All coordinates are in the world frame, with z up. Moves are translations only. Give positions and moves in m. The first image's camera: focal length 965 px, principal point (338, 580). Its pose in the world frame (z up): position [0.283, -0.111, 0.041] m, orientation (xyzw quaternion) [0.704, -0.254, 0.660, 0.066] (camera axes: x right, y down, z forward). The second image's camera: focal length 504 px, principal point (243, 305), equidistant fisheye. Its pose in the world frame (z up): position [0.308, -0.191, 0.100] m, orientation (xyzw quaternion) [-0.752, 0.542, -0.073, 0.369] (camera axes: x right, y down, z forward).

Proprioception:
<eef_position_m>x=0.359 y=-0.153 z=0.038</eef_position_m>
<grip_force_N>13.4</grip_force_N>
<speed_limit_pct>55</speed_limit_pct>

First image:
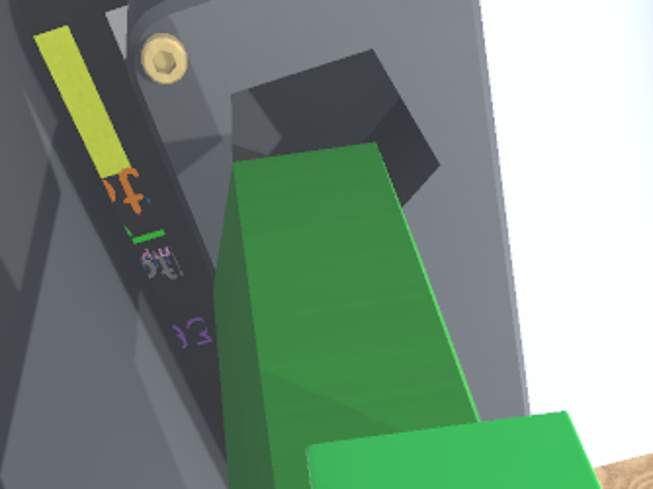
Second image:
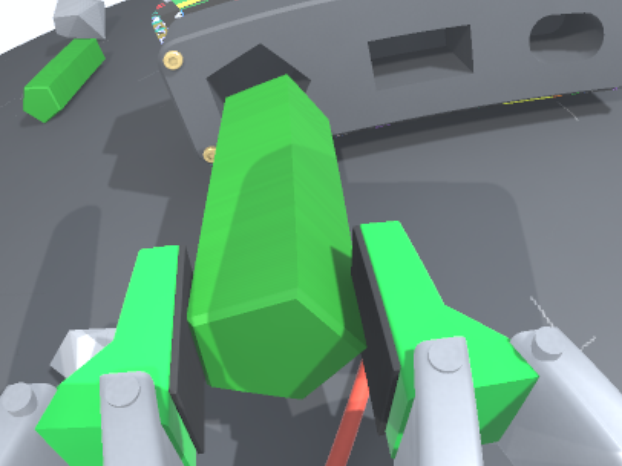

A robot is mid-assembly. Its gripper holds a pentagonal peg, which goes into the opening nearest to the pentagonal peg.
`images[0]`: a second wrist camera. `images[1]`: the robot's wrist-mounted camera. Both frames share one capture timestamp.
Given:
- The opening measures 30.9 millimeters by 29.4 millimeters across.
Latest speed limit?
55%

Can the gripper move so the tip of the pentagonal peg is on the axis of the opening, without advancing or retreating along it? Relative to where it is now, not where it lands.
x=-0.001 y=0.003 z=0.004

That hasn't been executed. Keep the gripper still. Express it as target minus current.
x=0.000 y=0.000 z=0.000
